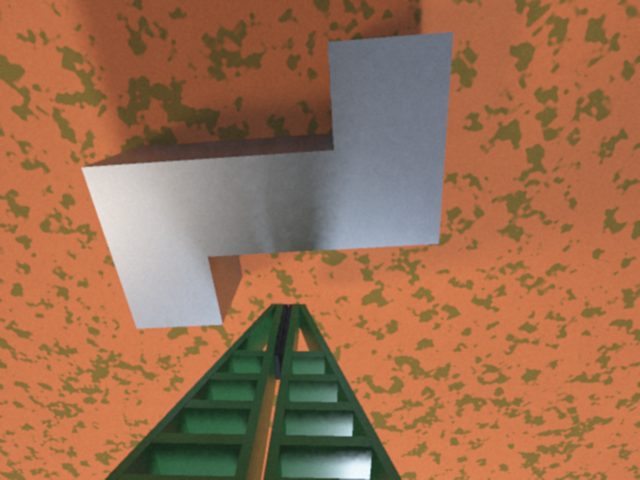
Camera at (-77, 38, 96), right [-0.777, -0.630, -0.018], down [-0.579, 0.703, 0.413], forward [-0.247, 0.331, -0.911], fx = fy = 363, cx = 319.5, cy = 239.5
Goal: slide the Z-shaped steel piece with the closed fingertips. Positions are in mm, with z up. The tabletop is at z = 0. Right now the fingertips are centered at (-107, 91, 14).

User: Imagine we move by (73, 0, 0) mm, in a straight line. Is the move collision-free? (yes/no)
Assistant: no

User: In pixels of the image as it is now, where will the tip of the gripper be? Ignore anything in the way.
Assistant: (30, 142)

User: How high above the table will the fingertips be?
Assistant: 14 mm
